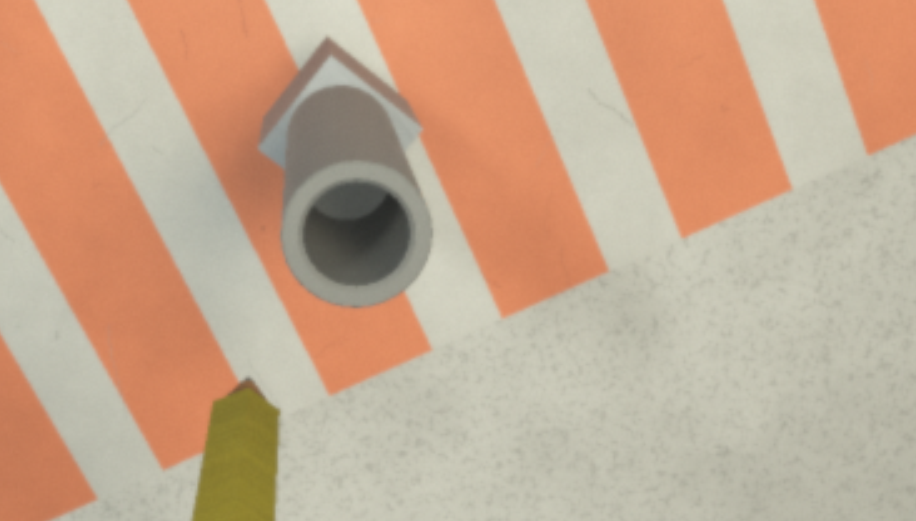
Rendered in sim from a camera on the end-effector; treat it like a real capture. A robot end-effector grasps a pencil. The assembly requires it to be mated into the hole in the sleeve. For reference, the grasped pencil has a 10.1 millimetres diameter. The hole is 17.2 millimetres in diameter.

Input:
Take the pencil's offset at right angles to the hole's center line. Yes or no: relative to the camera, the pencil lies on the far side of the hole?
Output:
Yes
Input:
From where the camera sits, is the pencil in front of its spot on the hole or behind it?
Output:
behind
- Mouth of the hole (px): [356, 236]
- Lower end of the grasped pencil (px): [248, 380]
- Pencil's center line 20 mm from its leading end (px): [242, 440]
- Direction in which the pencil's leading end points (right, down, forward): [-0.01, -0.29, 0.96]
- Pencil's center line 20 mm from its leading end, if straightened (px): [242, 440]
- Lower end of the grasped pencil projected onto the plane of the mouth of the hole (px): [255, 320]
